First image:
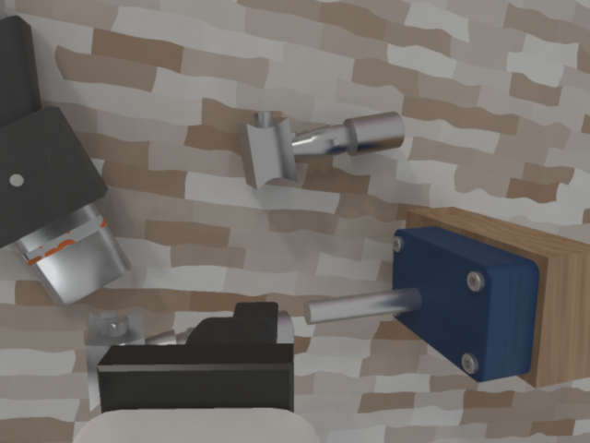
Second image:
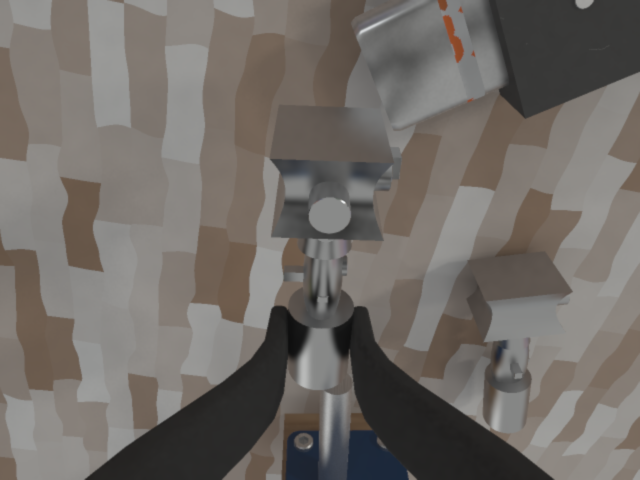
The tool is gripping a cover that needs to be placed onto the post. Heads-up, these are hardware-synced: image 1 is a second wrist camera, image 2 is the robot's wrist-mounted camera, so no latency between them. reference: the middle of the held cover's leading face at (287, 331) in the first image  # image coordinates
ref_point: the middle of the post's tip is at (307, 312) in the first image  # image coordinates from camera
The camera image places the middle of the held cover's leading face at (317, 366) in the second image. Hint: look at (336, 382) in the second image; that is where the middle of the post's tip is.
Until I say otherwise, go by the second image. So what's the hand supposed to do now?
Tilt the cover's rear end 2.9° farther from the camera, pivoting on its leading end. Move the cover 5 mm right and 2 mm farther from the camera. Then push it straight on.
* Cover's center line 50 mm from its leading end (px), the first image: (134, 352)
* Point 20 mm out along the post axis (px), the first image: (251, 320)
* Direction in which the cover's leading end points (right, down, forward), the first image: [0.94, -0.05, 0.34]
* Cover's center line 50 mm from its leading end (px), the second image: (327, 192)
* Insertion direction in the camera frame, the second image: [-0.01, 0.85, 0.53]
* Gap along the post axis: 8 mm
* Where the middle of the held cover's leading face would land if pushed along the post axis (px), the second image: (317, 388)
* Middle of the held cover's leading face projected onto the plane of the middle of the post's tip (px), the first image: (309, 328)
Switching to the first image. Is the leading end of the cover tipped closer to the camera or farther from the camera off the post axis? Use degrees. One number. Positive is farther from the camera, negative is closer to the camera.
3.4
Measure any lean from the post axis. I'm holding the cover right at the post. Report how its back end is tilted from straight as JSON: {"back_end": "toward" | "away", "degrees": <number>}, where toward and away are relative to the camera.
{"back_end": "toward", "degrees": 3.4}
